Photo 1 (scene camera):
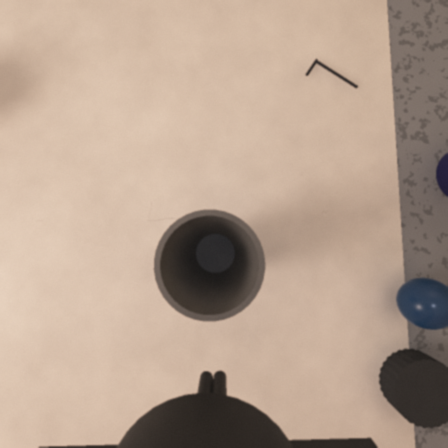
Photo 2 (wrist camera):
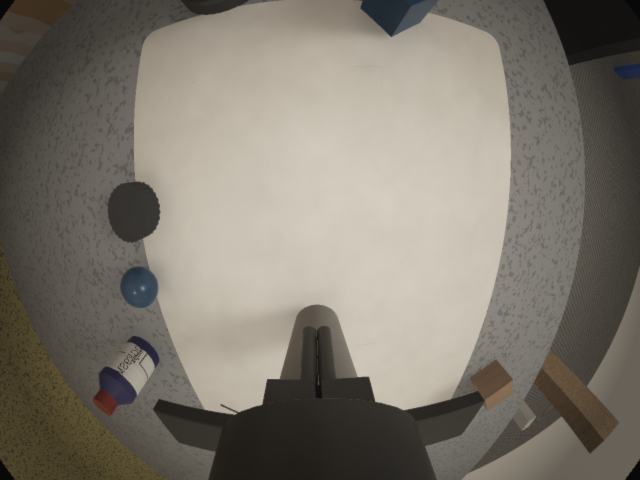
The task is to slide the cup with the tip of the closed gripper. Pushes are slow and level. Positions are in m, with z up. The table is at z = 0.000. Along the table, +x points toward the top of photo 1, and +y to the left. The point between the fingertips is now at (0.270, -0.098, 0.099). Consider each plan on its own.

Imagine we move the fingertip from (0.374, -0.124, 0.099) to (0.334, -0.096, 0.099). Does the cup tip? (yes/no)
yes

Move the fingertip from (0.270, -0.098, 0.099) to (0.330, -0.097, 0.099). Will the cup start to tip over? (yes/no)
yes

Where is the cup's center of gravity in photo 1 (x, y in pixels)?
(213, 257)
